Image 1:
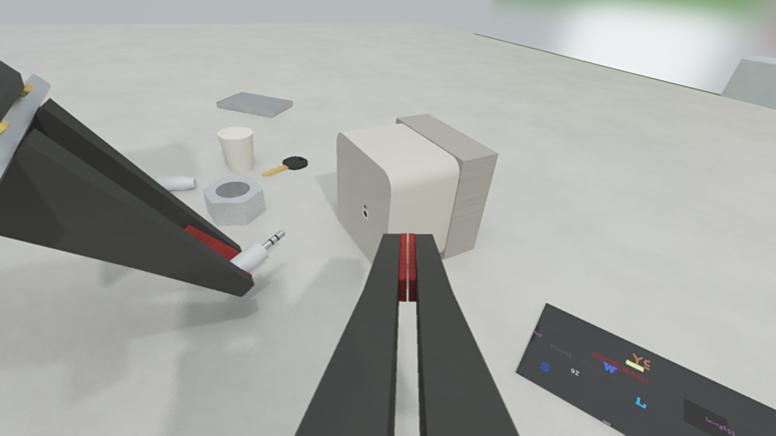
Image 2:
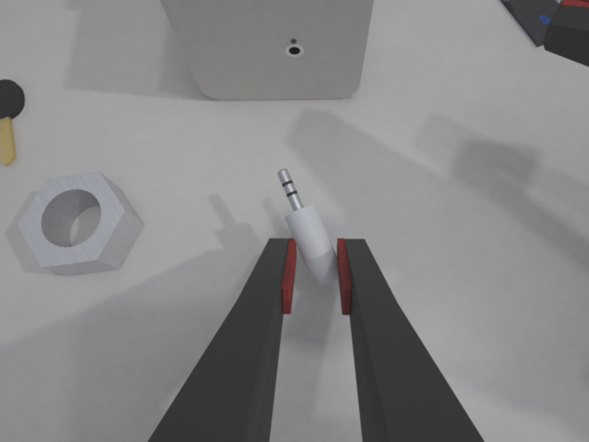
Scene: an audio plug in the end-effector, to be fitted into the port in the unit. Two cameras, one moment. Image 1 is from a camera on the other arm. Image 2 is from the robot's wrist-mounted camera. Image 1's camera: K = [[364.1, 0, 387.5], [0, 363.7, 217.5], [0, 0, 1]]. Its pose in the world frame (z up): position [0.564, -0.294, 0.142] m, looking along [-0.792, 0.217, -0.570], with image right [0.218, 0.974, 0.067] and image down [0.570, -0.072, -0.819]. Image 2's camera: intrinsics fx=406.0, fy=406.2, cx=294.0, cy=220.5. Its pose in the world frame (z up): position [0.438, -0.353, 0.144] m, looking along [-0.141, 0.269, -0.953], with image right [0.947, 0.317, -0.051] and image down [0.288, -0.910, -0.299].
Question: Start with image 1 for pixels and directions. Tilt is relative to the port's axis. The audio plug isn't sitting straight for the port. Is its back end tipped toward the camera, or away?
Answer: Toward
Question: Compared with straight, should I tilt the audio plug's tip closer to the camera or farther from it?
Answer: Closer to the camera.
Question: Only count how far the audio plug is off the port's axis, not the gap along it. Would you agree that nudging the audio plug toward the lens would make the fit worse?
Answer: No
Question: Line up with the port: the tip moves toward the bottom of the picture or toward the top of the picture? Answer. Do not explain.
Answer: Down
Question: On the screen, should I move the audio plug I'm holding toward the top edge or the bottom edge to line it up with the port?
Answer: bottom
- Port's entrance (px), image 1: (365, 213)
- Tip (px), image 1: (283, 232)
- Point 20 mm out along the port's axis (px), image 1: (331, 222)
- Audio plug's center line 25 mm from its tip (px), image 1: (242, 264)
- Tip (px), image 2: (281, 170)
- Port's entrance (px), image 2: (294, 50)
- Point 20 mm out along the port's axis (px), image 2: (293, 101)
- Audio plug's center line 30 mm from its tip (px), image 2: (320, 259)
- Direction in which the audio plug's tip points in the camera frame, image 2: [-0.40, -0.91, 0.11]
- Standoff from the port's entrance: 0.044 m
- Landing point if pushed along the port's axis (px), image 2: (285, 52)
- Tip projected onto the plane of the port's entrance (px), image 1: (362, 211)
